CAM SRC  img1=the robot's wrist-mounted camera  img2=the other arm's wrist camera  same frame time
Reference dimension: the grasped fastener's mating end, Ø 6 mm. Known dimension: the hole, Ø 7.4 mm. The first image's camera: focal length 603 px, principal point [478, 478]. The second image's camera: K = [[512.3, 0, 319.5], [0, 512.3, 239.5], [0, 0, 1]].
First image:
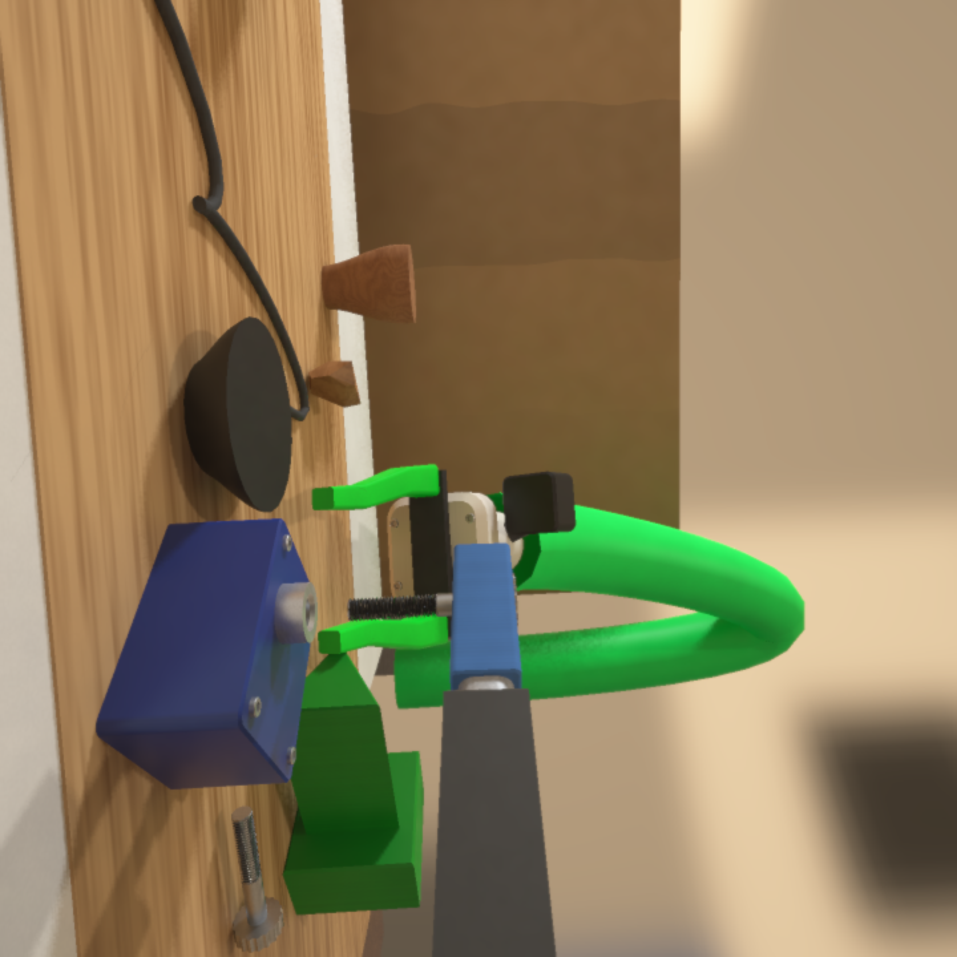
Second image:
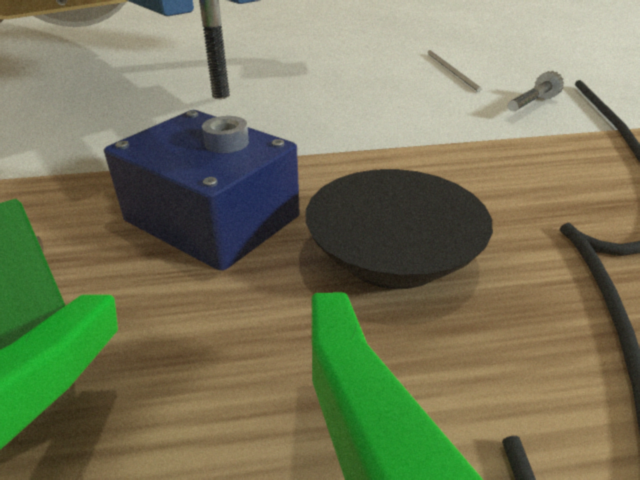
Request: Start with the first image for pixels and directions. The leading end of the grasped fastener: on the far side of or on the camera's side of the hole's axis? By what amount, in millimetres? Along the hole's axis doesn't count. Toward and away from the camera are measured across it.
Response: Camera's side, 0.1 mm
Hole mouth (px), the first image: [310, 612]
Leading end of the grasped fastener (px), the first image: [349, 610]
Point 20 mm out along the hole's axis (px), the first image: [388, 608]
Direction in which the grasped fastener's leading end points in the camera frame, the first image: [-1.00, 0.05, -0.02]
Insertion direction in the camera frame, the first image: [-1.00, 0.05, -0.03]
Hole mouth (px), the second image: [224, 124]
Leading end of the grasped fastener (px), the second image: [221, 96]
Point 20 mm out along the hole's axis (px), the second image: [216, 65]
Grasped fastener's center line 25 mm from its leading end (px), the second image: [210, 15]
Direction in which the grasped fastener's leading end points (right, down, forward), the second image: [0.01, 0.80, 0.60]
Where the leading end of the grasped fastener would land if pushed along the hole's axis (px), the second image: [224, 124]
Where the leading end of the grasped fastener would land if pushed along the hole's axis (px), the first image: [310, 612]
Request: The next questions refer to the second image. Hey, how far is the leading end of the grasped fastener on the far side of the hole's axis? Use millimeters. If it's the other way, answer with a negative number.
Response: +0.1
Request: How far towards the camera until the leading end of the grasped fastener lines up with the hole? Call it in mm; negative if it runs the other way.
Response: +0.1
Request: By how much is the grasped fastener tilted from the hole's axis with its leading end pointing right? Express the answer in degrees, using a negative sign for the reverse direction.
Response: 0
